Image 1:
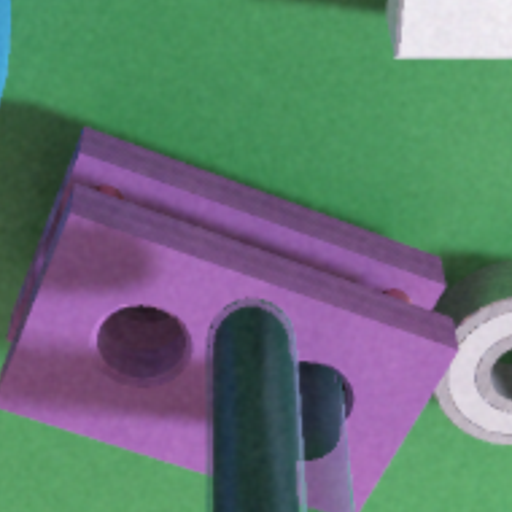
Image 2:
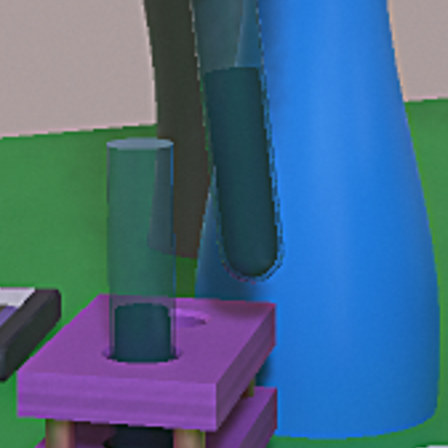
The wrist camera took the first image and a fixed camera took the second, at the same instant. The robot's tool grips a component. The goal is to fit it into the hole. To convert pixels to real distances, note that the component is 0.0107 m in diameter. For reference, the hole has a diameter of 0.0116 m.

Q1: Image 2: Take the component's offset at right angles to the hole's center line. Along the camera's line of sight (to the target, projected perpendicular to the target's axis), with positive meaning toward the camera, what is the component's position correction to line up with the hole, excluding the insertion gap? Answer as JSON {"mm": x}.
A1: {"mm": -12}

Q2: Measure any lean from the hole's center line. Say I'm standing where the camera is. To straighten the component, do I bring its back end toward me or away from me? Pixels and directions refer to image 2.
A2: Away

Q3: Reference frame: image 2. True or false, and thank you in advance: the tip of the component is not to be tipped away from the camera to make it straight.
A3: True

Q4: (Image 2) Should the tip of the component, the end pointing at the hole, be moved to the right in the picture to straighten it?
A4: No
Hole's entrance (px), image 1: [140, 346]
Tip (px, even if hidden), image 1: [250, 314]
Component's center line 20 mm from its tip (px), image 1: [253, 429]
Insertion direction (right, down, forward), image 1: [0.00, -0.62, 0.79]
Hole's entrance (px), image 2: [173, 318]
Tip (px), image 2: [254, 280]
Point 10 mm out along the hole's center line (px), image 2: [172, 261]
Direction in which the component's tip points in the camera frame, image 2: [0.14, 0.98, 0.17]
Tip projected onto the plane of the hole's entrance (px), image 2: [255, 336]
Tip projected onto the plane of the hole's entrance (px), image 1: [249, 272]

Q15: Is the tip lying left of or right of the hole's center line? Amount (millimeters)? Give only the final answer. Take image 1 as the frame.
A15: 14 mm right

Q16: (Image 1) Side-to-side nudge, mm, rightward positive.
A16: -14 mm

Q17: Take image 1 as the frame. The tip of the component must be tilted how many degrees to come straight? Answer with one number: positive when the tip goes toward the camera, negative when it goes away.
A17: -6°

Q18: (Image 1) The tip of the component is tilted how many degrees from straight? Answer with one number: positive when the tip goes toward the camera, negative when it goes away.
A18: +6°
